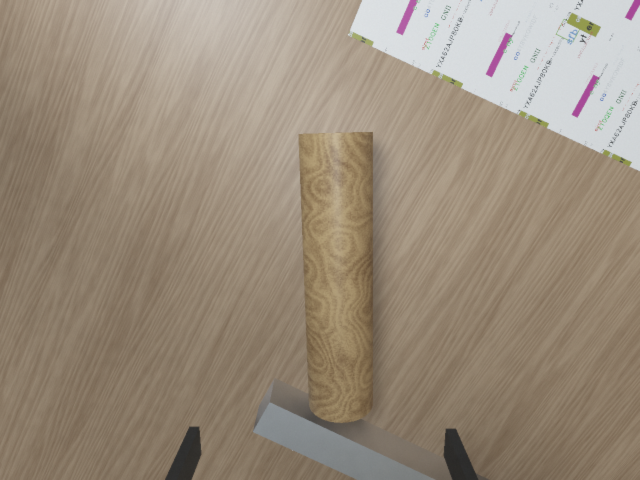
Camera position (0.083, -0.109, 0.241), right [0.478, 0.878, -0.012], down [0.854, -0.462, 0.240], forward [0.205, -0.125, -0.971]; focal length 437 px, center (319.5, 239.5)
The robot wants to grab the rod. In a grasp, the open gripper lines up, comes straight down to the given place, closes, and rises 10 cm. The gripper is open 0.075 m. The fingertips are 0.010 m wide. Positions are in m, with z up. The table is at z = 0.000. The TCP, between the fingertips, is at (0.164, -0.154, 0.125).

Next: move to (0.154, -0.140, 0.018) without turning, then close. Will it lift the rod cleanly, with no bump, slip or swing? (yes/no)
yes
